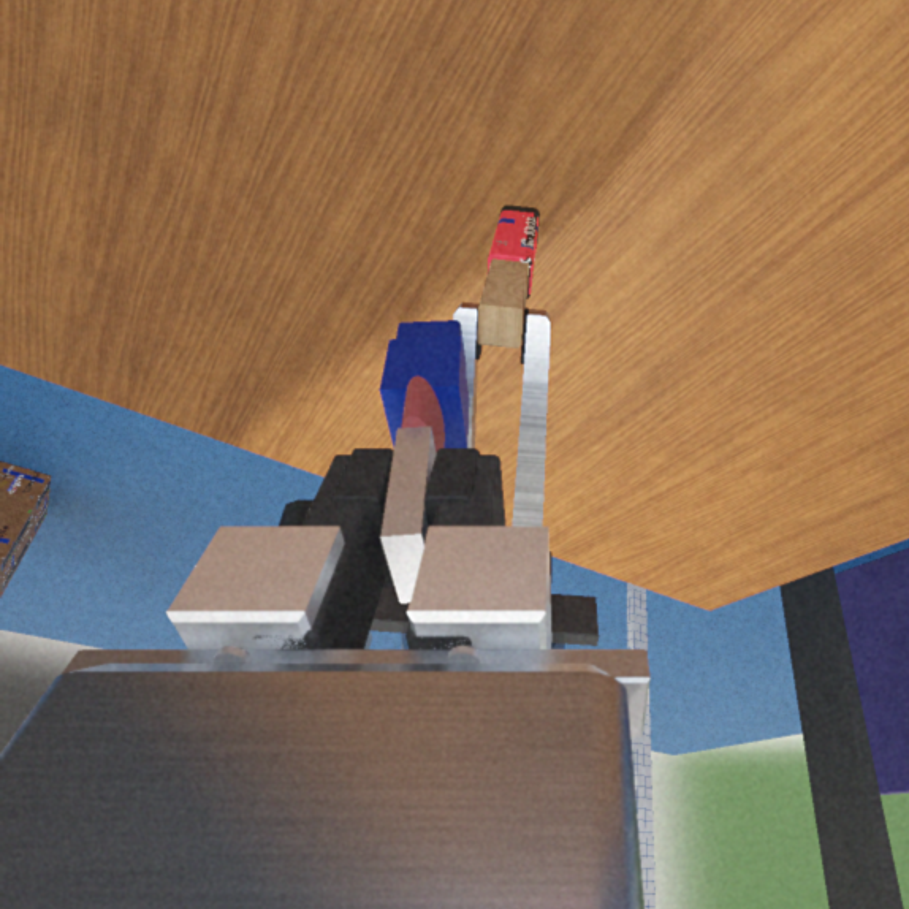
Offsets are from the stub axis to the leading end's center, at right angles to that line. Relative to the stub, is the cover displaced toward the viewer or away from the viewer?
Away from the viewer

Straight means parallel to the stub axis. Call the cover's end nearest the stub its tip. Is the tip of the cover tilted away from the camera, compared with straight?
No

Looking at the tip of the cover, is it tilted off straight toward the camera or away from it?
Toward

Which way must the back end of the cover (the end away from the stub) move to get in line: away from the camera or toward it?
Toward it

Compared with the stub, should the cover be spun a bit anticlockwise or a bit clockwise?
clockwise

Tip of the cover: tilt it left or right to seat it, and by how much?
Right by 7°

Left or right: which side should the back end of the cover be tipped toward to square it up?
Left

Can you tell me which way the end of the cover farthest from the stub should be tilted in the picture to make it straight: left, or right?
Left

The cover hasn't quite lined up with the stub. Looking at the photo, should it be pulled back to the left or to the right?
It should be pulled back to the right.
